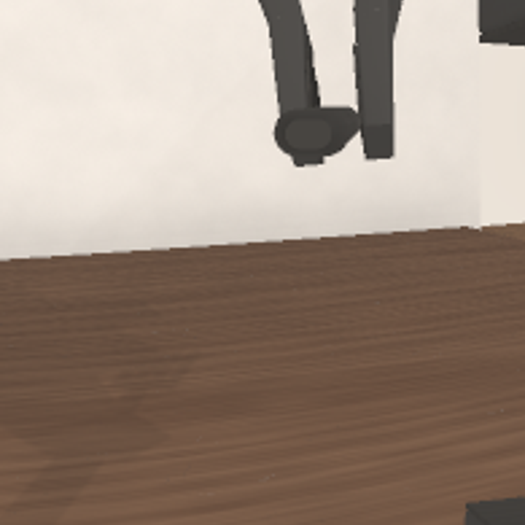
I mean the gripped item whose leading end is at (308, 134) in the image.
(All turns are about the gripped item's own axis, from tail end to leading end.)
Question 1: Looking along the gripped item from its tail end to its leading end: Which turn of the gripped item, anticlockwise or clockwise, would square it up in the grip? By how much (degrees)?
5° clockwise
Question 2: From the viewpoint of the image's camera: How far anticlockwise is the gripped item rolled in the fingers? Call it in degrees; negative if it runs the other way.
-5
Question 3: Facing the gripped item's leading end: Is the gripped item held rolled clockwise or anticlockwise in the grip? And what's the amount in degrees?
5° clockwise
